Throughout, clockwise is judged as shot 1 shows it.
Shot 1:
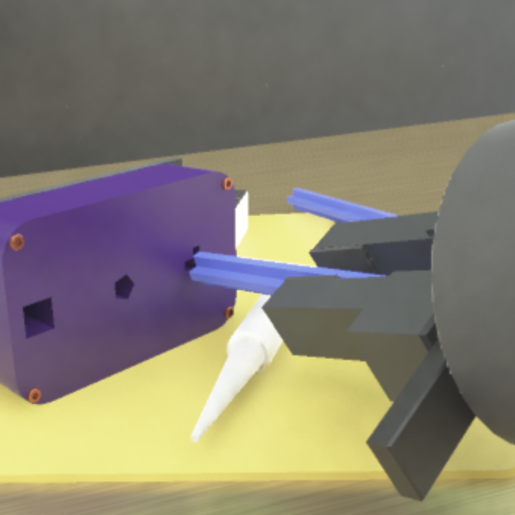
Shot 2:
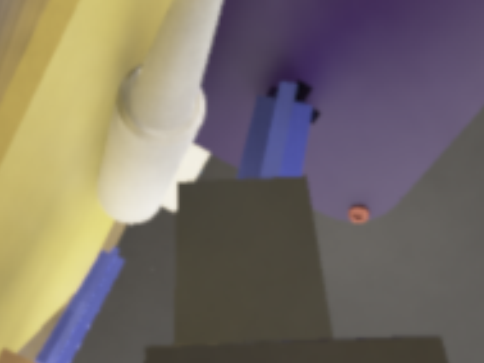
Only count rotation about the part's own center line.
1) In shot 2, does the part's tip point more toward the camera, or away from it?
Away

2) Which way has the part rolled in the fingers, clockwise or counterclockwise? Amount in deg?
Clockwise, 8.6 deg
